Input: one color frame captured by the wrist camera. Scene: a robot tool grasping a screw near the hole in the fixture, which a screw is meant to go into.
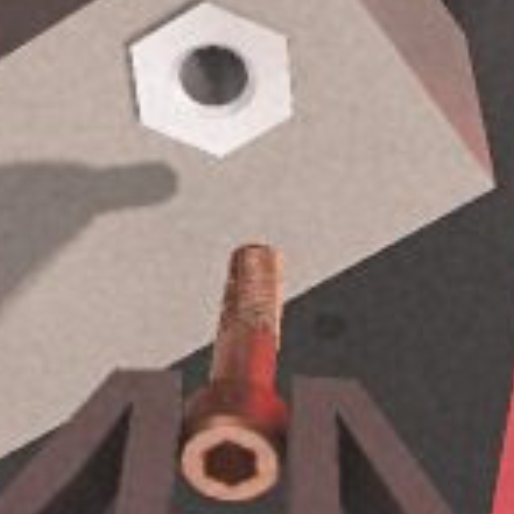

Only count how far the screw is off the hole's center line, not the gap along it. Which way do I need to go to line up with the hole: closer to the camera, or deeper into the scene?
Closer to the camera.
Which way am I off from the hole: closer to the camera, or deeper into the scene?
Deeper into the scene.
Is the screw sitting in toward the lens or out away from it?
out
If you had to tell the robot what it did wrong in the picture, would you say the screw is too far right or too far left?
I'd say it's too far right.
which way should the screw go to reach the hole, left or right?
left
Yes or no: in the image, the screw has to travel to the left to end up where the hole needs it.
Yes
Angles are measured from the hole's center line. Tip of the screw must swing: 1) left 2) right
1
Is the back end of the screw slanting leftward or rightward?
It slants leftward.
